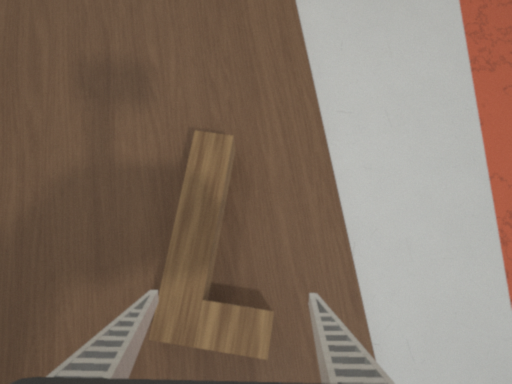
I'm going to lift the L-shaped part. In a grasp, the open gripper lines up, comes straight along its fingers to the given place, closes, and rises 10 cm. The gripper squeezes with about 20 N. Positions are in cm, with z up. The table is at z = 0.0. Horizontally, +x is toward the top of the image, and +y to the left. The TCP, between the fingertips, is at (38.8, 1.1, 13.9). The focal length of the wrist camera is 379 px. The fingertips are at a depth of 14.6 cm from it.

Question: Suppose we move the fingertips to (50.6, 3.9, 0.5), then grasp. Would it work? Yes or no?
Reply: Yes

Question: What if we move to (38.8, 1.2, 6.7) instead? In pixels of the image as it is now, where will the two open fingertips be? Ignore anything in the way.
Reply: (188, 298) and (290, 300)

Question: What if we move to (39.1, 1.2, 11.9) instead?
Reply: (169, 290) and (301, 292)

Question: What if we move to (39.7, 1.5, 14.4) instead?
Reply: (146, 270) and (299, 273)

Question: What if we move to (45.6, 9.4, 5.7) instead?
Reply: (70, 189) and (160, 191)

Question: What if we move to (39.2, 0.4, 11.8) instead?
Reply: (187, 288) and (319, 290)

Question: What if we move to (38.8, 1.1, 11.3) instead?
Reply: (173, 296) and (301, 299)

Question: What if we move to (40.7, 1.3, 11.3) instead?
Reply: (171, 255) and (296, 257)
